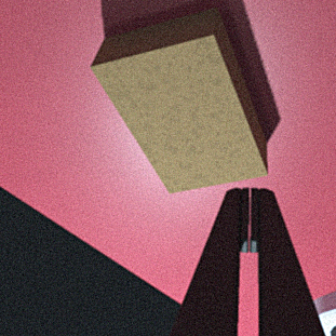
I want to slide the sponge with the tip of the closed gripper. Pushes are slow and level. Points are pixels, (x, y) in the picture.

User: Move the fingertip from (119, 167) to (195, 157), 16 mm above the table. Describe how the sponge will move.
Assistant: It slides, and turns counterclockwise by about 25° (seen from above).
